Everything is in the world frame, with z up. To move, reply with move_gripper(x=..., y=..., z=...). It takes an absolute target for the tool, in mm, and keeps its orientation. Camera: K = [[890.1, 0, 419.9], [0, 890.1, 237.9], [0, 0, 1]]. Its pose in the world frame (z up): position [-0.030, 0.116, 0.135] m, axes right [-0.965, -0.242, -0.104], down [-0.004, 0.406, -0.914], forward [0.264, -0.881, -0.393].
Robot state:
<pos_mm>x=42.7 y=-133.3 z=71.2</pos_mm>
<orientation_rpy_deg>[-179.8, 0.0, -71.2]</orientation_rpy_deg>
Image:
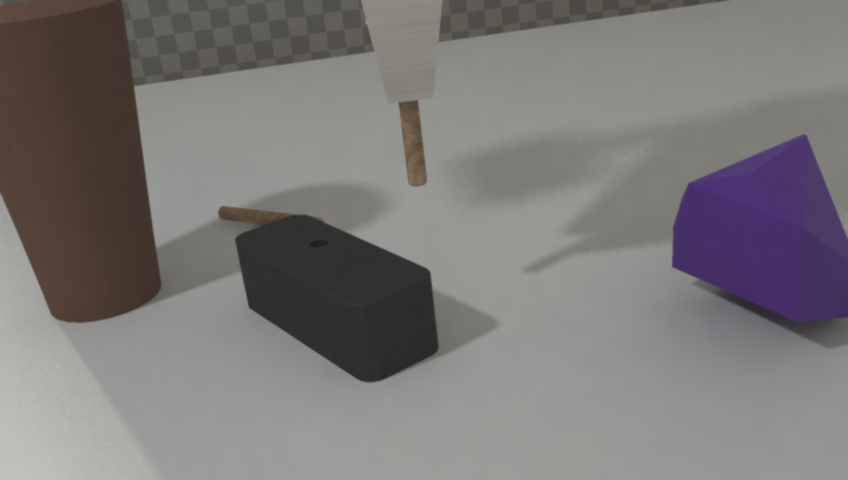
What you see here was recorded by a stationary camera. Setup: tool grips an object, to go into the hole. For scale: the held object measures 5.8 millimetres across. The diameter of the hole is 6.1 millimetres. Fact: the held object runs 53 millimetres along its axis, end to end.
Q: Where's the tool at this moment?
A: x=42.7 y=-133.3 z=71.2
